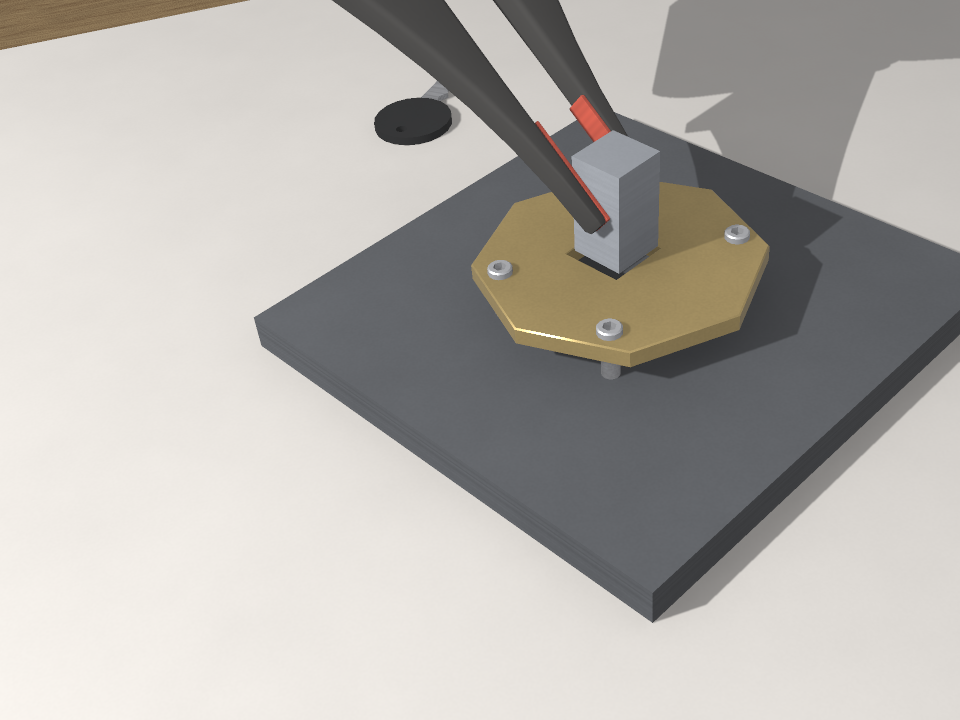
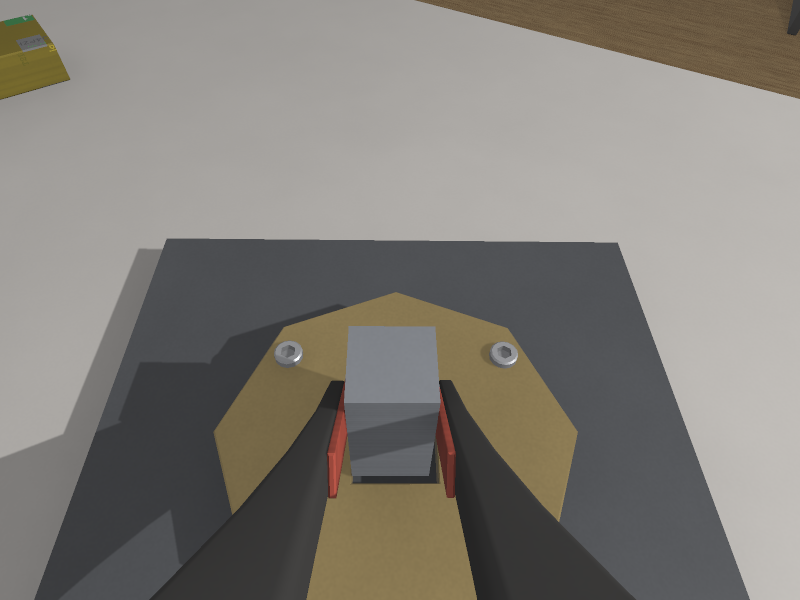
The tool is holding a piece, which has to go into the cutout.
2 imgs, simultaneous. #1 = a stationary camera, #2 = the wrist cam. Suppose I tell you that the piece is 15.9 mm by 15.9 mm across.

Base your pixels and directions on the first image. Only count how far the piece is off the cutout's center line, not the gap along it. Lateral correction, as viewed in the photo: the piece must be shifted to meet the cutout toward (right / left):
Left
